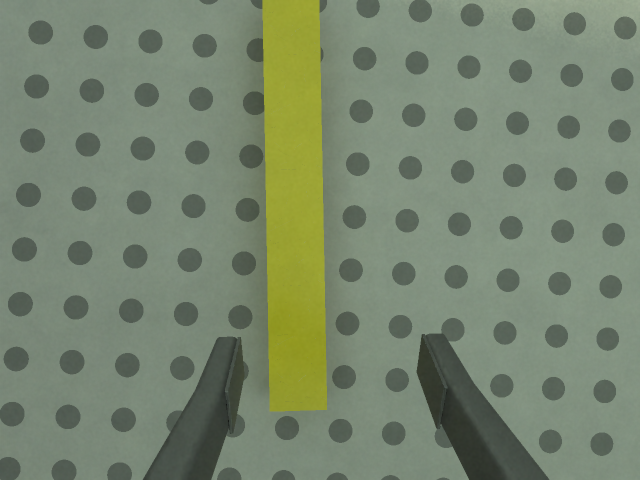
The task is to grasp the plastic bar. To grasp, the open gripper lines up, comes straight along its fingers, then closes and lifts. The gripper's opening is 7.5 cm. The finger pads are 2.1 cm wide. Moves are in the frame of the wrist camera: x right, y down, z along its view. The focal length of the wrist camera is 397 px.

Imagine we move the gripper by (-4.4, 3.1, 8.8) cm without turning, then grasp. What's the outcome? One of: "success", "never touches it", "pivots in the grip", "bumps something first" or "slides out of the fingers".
bumps something first

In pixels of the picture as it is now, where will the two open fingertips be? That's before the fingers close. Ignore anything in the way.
(200, 364) and (316, 362)

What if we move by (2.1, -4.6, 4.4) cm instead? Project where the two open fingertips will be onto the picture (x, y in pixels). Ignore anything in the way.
(298, 246) and (437, 245)

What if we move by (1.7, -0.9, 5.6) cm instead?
(292, 310) and (424, 308)

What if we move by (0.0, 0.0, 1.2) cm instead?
(248, 348) and (412, 345)

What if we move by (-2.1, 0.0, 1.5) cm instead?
(204, 346) and (366, 344)

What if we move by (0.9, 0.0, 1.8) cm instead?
(269, 345) and (428, 342)

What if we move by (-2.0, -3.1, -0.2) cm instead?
(194, 284) and (373, 282)

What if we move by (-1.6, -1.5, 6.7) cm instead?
(238, 298) and (364, 296)

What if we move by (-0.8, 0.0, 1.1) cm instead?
(230, 349) and (396, 346)
